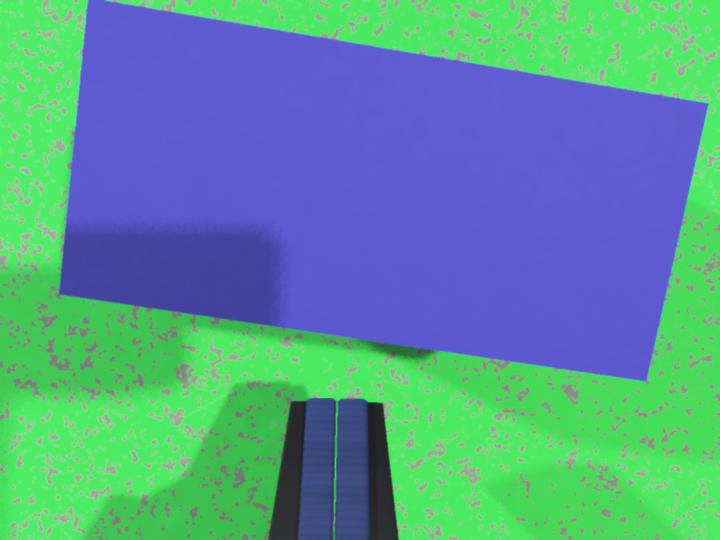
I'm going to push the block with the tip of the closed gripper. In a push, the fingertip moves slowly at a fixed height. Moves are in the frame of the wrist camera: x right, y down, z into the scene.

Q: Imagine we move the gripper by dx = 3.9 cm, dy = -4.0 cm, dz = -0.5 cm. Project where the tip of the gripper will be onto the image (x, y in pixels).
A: (546, 211)

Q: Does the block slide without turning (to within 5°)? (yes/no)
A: no

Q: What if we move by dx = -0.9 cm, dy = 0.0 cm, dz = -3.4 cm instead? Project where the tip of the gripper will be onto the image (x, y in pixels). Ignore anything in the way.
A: (264, 483)

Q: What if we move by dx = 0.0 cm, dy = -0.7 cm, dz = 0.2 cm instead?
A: (336, 384)
